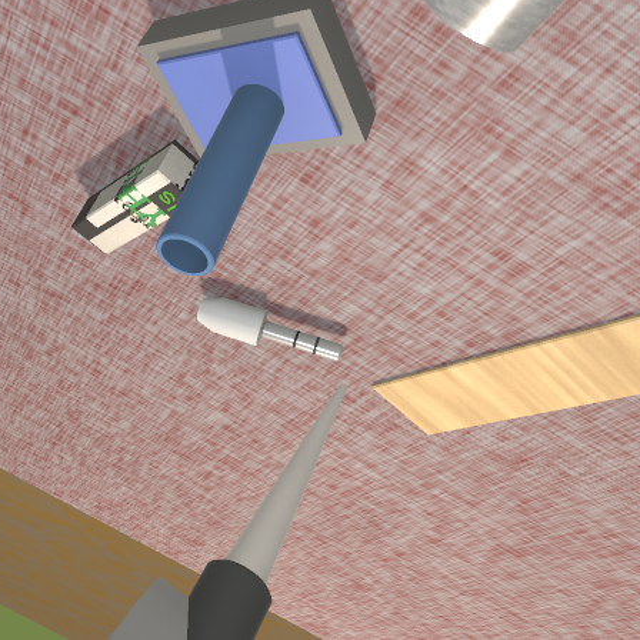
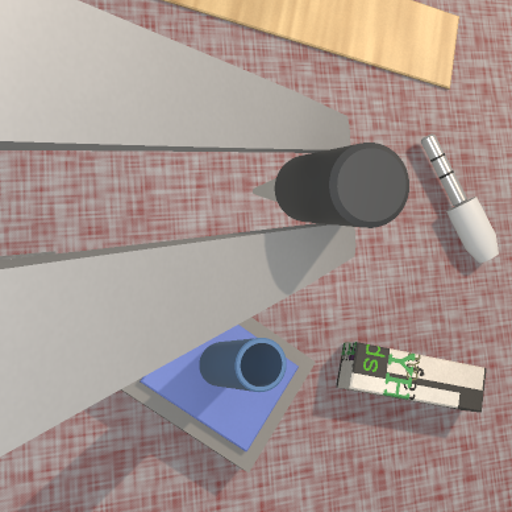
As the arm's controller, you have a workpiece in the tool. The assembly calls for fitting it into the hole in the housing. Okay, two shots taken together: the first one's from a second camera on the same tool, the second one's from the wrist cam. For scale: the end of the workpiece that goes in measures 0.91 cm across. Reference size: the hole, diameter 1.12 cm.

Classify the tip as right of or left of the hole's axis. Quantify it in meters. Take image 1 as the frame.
right, 0.0433 m
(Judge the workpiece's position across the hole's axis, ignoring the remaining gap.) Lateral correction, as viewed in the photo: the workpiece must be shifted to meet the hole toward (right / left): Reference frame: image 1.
Left
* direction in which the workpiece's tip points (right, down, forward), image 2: [-0.35, 0.05, 0.94]
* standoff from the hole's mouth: 0.0091 m
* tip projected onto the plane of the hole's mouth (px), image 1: (353, 354)
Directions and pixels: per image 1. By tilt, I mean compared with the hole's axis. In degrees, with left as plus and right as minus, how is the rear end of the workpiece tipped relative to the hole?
+9.2°
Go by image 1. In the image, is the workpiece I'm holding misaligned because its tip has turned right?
Yes
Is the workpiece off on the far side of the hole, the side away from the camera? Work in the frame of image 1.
Yes
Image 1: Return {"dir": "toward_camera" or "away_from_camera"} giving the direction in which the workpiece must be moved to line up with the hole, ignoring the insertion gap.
{"dir": "toward_camera"}
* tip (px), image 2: (255, 191)
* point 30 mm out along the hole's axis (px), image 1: (130, 365)
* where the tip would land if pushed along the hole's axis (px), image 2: (247, 197)
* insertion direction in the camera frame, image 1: [0.35, -0.73, 0.59]
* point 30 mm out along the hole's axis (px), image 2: (293, 365)
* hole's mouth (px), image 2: (261, 364)
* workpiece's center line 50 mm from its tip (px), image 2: (305, 188)
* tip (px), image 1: (343, 386)
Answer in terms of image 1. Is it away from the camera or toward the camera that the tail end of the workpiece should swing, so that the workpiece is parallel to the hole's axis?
away
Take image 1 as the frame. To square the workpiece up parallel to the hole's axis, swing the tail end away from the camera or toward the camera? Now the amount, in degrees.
away, 5.4 degrees
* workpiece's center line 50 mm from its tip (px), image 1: (242, 577)
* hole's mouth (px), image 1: (184, 256)
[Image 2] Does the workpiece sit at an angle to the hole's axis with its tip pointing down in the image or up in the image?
up
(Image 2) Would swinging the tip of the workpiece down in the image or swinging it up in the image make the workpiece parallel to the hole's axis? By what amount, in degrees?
down, 10.5 degrees
